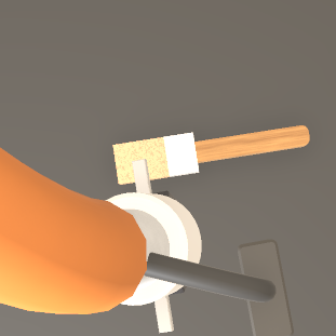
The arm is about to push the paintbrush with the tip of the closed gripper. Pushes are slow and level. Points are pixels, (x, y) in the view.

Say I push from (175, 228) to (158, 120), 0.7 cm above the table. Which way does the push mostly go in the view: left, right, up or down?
up

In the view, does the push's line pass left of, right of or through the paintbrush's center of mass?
Left of it

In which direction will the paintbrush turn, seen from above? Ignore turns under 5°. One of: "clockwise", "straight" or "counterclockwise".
clockwise
